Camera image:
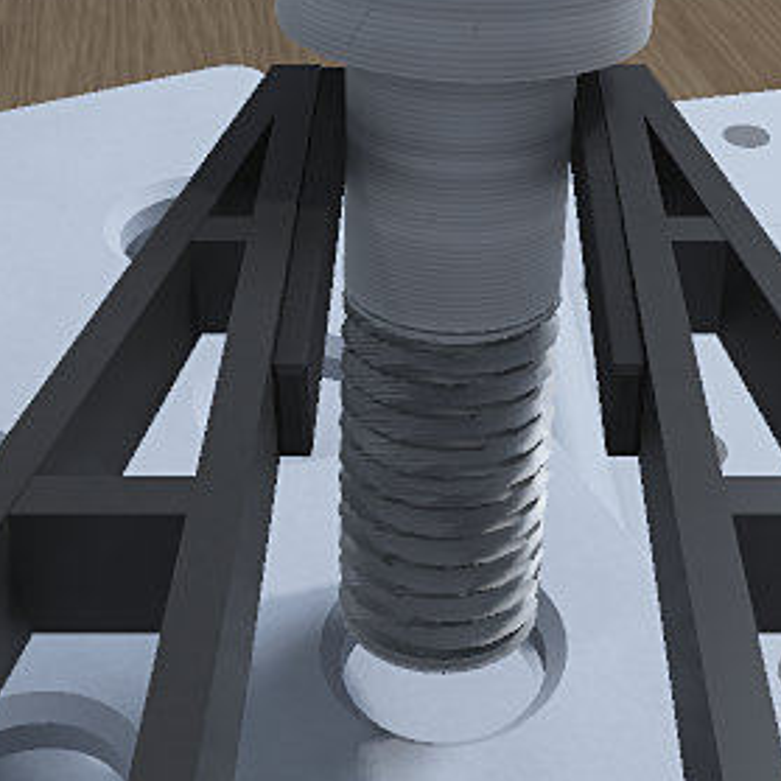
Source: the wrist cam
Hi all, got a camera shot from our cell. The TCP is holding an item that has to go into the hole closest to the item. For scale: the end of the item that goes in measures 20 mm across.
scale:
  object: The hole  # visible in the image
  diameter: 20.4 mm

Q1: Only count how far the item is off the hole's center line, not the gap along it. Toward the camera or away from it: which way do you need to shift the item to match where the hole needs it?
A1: Toward

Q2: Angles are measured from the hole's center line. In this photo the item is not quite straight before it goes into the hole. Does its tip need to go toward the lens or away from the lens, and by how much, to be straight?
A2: Away from the lens, 7°

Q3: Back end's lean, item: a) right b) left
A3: a

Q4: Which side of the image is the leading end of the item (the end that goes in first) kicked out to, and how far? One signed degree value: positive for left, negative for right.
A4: 2°
